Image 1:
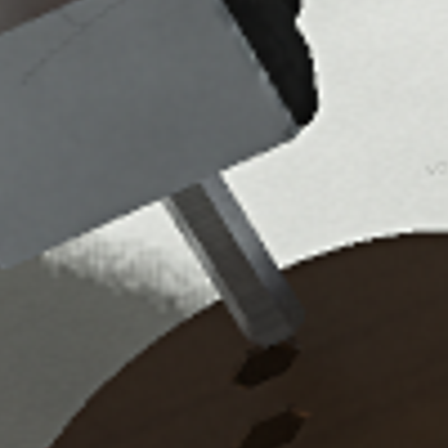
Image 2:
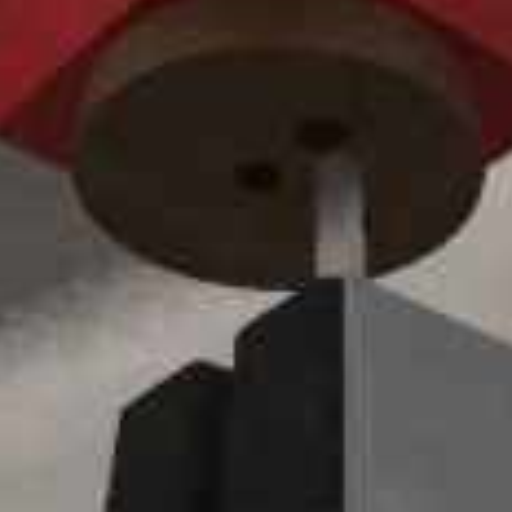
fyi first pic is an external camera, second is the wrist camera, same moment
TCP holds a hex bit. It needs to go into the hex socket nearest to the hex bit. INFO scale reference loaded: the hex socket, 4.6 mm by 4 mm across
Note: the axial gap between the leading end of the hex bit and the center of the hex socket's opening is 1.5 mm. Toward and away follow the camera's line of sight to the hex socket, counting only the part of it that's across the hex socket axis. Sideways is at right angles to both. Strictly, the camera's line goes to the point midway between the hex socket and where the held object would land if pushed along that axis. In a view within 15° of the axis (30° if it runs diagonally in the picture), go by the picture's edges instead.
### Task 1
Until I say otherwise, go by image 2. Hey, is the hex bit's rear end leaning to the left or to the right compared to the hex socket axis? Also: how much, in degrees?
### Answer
0 degrees
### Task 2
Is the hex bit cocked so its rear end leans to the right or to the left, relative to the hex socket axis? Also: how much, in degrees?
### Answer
0 degrees
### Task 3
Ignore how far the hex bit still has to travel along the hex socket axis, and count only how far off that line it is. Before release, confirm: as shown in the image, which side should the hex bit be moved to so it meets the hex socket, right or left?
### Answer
Left
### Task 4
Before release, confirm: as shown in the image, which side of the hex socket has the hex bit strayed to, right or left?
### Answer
Right
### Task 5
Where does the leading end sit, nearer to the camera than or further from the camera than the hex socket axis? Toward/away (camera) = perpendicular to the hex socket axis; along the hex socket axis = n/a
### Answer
further
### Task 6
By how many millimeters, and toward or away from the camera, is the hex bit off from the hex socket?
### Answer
1.1 mm away from the camera.
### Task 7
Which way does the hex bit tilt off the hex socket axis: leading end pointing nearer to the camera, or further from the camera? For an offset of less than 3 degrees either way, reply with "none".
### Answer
none
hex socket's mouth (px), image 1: [264, 362]
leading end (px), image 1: [279, 330]
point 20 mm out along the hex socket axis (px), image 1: [100, 101]
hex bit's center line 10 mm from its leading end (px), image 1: [199, 202]
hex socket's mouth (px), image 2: [321, 137]
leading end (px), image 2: [339, 162]
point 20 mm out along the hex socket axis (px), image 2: [317, 407]
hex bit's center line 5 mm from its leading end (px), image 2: [339, 221]
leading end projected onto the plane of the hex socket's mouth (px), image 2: [339, 145]
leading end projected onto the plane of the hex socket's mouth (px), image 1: [291, 349]
